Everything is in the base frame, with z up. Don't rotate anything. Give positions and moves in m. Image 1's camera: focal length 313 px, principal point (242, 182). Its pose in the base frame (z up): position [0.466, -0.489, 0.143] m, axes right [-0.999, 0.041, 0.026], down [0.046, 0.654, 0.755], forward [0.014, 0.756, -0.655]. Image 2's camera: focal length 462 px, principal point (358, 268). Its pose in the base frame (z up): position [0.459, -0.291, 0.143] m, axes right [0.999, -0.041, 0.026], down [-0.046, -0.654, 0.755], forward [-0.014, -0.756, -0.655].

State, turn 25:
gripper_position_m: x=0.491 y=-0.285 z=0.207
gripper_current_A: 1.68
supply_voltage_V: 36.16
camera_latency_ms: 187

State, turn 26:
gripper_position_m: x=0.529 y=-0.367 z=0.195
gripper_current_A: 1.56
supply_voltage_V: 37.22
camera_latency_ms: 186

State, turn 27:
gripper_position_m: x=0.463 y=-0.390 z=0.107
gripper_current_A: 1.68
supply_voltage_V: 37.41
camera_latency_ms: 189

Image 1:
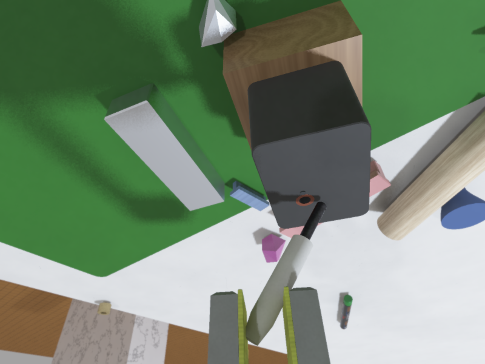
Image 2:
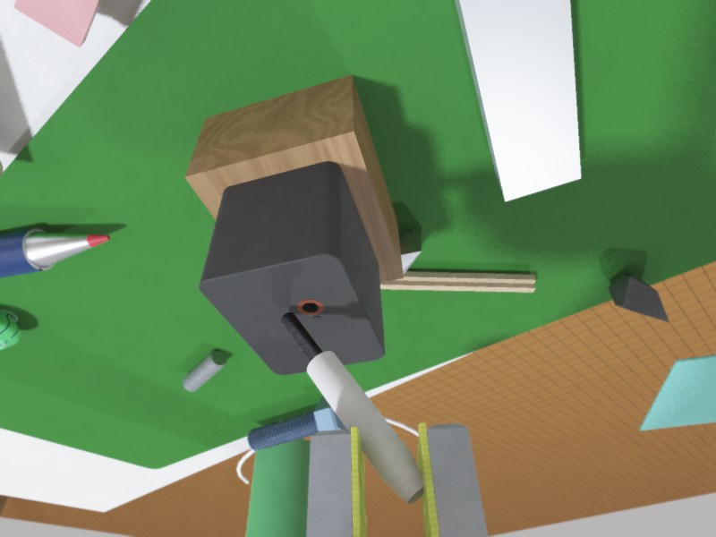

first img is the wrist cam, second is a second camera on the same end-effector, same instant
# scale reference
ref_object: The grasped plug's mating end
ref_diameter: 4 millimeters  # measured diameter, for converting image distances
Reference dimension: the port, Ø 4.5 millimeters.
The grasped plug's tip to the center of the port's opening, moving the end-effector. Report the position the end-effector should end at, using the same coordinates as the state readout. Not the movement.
x=0.469 y=-0.390 z=0.105
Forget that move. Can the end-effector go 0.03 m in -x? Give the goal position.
x=0.433 y=-0.390 z=0.107
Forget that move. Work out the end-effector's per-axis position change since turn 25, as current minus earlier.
x=-0.028 y=-0.105 z=-0.100
